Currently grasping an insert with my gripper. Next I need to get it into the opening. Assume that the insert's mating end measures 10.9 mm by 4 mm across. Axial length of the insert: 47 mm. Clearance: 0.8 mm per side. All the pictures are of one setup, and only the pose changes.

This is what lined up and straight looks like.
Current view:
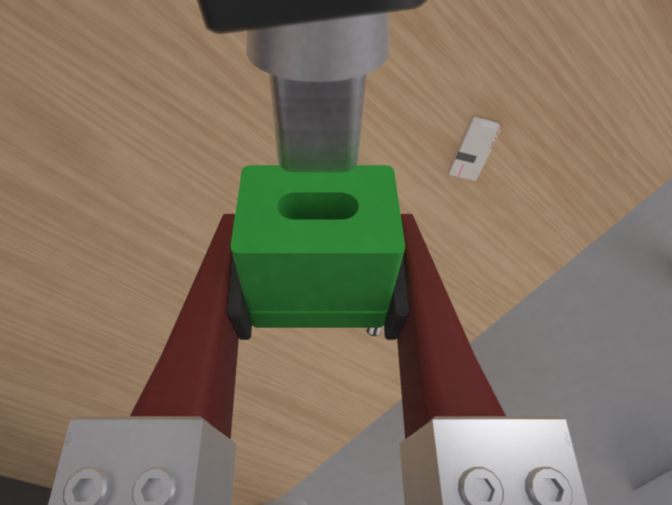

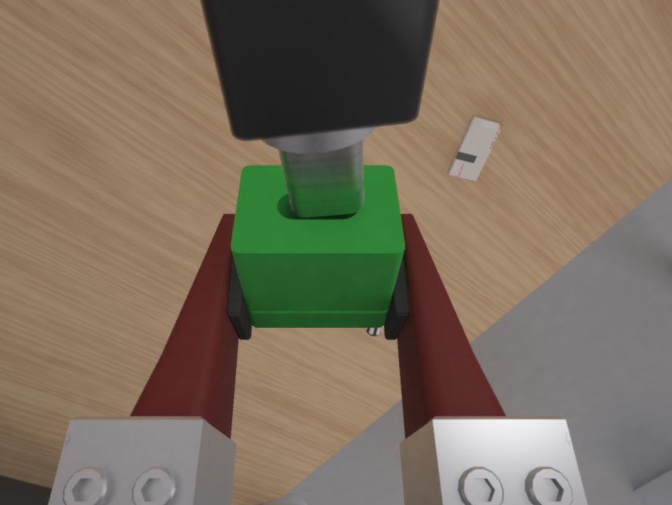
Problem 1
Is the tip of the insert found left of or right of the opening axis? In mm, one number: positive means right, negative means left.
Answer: 1.5
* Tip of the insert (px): (327, 205)
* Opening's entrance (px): (317, 205)
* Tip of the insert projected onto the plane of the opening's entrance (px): (327, 208)

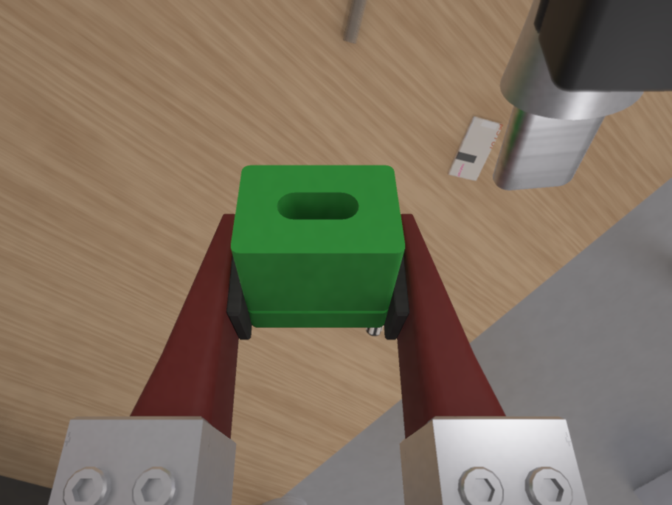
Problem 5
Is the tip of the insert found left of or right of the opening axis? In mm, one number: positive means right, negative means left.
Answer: 28.8
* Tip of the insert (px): (531, 178)
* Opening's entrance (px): (317, 205)
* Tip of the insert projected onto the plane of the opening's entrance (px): (518, 201)

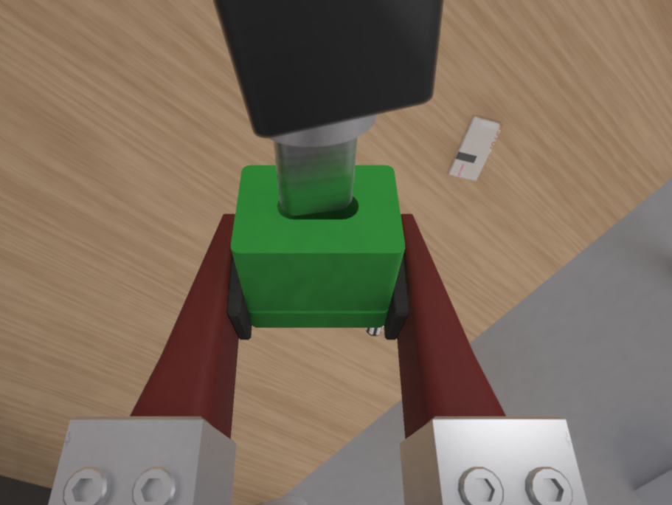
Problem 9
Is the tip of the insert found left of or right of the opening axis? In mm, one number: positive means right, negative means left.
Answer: -0.3
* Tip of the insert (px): (316, 203)
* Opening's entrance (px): (317, 205)
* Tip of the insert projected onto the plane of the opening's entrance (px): (316, 205)

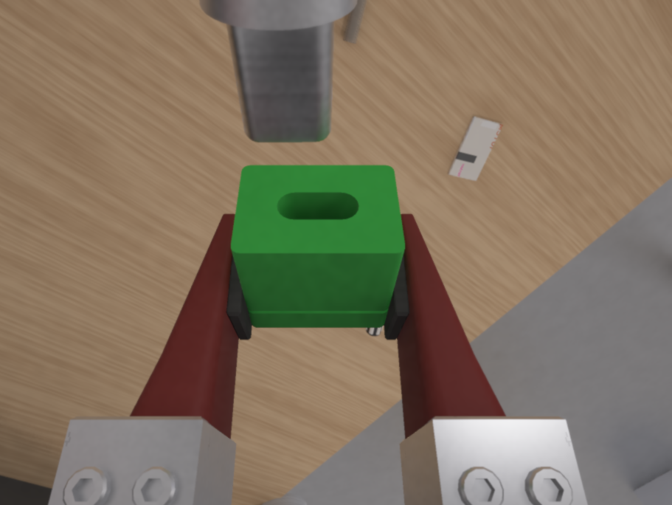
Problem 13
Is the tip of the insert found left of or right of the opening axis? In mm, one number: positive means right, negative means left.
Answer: -3.8
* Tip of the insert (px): (287, 132)
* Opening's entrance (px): (317, 205)
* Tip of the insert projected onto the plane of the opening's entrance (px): (293, 206)
